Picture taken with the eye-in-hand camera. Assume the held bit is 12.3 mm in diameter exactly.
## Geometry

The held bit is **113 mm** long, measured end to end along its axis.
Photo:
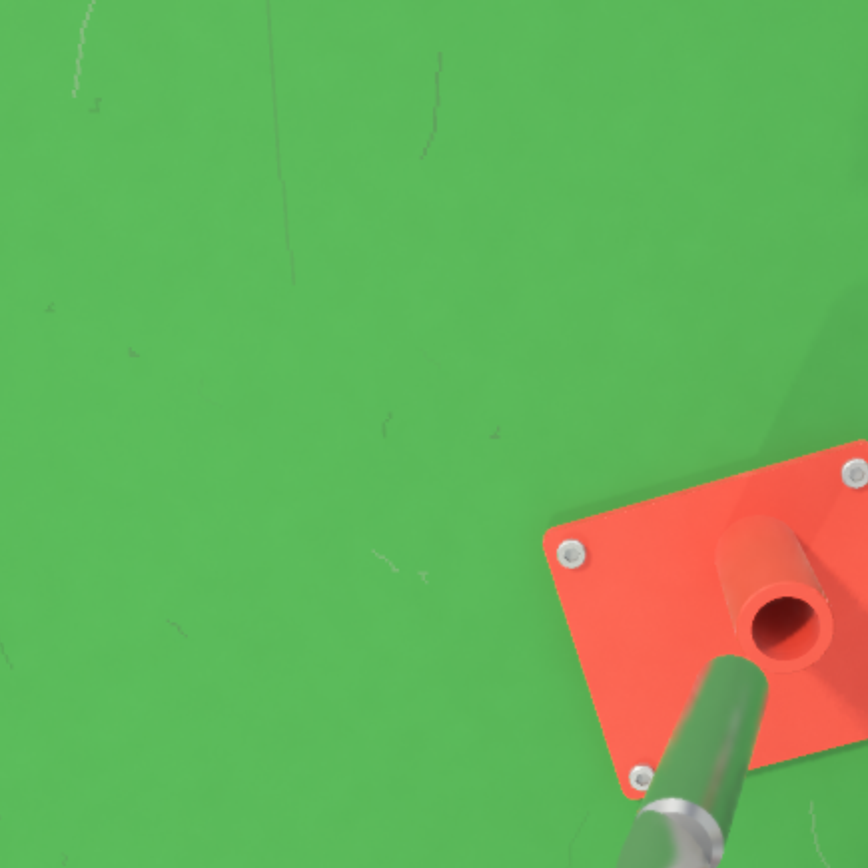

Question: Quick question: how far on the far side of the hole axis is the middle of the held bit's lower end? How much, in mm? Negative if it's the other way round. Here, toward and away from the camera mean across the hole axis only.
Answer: -4.2

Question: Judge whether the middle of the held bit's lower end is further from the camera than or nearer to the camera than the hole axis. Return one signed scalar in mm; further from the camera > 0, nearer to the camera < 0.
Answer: -4.2

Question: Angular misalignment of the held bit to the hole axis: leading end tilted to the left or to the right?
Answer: right

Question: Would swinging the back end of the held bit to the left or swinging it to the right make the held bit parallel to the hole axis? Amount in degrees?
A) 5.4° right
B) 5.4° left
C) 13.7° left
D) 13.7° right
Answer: D

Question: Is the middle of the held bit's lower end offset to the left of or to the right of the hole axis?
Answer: left

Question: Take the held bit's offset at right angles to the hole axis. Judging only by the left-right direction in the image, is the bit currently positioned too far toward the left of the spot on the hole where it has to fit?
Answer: Yes
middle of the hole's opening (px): (785, 628)
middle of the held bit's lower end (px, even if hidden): (733, 686)
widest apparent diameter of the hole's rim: 69 px
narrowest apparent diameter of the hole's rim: 63 px
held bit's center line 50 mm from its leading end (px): (676, 843)
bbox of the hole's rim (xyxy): [751, 596, 820, 660]
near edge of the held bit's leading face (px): (724, 659)
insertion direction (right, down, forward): [0.00, -0.31, 0.95]
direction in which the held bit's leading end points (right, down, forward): [0.25, -0.30, 0.92]
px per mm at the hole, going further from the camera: 5.0
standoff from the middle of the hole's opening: 26.0 mm
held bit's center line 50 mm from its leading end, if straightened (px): (774, 849)
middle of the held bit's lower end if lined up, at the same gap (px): (808, 688)
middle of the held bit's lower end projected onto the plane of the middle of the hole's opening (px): (718, 627)
